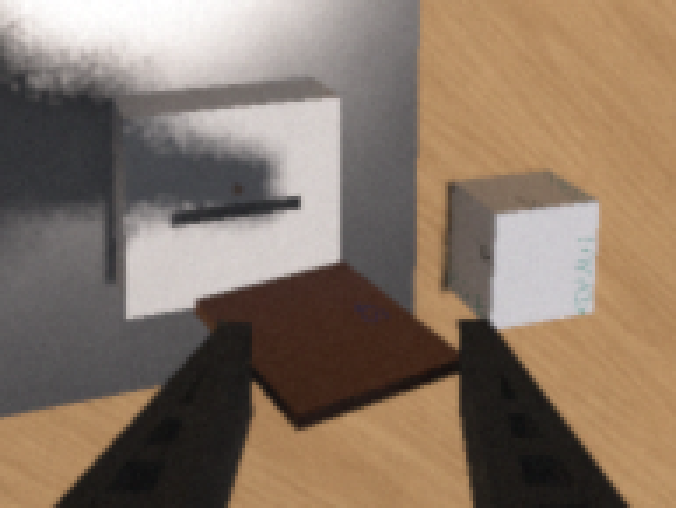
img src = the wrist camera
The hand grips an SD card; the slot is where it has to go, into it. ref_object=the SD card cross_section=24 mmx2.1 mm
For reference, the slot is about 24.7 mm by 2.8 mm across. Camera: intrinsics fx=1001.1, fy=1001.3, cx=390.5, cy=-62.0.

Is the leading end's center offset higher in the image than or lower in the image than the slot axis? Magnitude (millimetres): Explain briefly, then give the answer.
Leading end at [271, 285], slot at [237, 210]
Gap along the axis ≈ 41.7 mm
Pushed straight in, it lands at [210, 188]
Its miss has a component of 26.2 px up in the image
Scale that way ≈ 5.15 px/mm
Offset = 26.2 / 5.15 = 5.1 mm
So: 5.1 mm higher
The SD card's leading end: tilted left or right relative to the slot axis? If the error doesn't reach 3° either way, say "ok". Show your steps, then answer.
Leading end at [271, 285]
30 mm back along its center line: [378, 385]
If it were straight, that would be at [338, 393]
The difference has a component of 41.8 px right
At about 7.96 px/mm, that's 41.8 / 7.96 = 5.3 mm
Its back end leans asin(5.3 / 30) = 10° that way, so its leading end points left
So: Left
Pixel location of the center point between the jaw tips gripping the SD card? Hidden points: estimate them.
[355, 367]
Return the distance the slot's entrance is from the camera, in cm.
19.7 cm
